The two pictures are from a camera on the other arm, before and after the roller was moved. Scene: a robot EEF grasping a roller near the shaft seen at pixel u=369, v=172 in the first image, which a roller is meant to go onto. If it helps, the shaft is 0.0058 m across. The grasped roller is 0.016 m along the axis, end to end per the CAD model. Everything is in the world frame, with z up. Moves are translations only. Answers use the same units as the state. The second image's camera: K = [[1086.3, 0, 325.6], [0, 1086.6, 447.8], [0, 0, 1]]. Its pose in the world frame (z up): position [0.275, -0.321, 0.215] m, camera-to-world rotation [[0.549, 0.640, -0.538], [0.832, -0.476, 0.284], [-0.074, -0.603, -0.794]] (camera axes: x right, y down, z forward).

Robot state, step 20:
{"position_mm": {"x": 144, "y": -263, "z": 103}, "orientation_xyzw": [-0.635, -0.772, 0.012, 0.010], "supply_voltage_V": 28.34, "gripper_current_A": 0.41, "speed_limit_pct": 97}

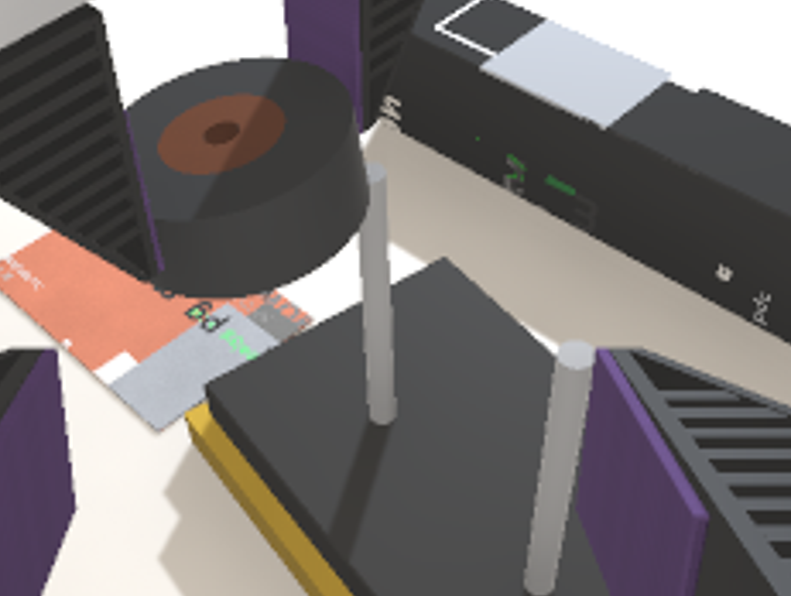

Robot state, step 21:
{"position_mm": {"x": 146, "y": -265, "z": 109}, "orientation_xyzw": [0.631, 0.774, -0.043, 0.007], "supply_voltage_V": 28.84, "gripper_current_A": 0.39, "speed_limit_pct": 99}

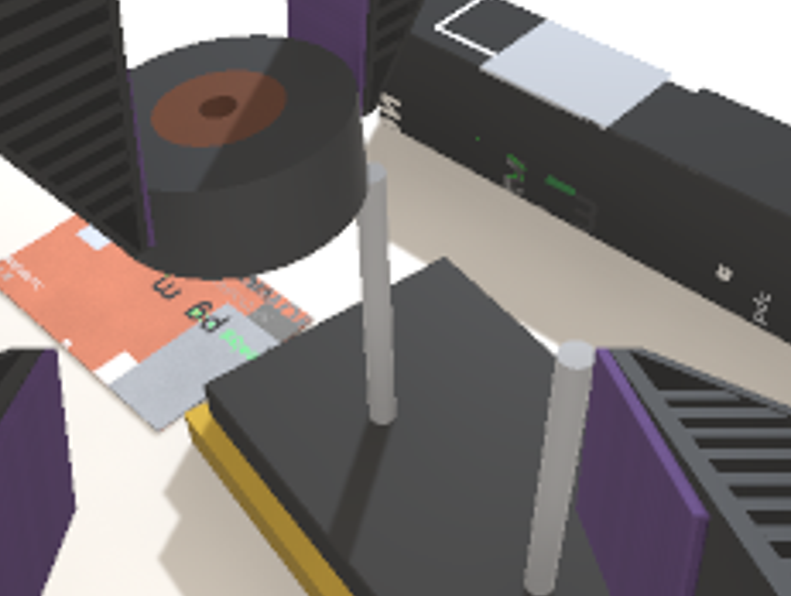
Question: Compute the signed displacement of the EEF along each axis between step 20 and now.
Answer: {"x": 2, "y": -2, "z": 6}

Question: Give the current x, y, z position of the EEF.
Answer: {"x": 146, "y": -265, "z": 109}
